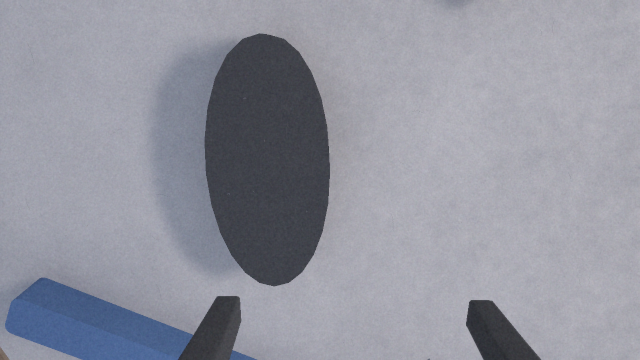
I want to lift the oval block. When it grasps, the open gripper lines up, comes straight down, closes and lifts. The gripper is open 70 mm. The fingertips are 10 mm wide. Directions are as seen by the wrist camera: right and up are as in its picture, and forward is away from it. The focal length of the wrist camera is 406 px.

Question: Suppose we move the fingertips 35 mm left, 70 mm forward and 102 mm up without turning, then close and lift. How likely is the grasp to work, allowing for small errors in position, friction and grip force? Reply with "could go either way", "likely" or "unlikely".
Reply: could go either way

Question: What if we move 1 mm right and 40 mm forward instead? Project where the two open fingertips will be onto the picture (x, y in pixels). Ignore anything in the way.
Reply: (261, 278) and (433, 280)

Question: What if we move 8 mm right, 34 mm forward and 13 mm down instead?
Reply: (278, 314) and (457, 317)
